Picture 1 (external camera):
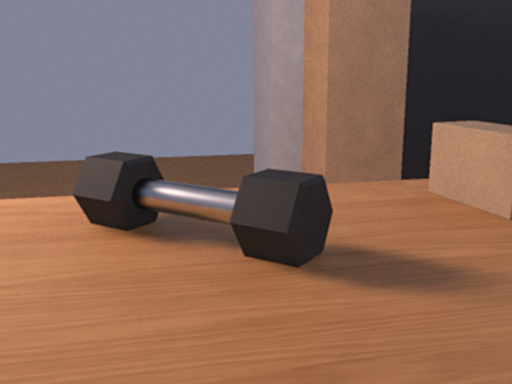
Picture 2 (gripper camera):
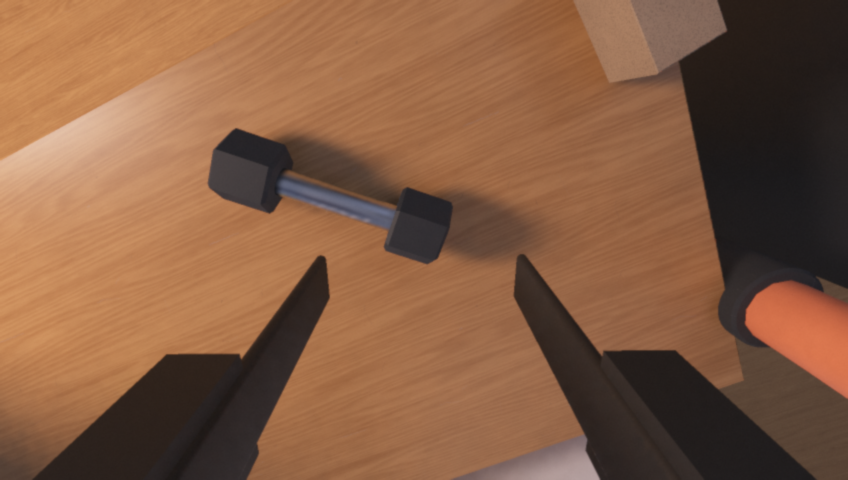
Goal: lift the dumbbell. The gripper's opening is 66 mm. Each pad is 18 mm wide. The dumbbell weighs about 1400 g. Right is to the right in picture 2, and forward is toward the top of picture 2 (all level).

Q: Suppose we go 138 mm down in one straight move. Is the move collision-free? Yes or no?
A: Yes
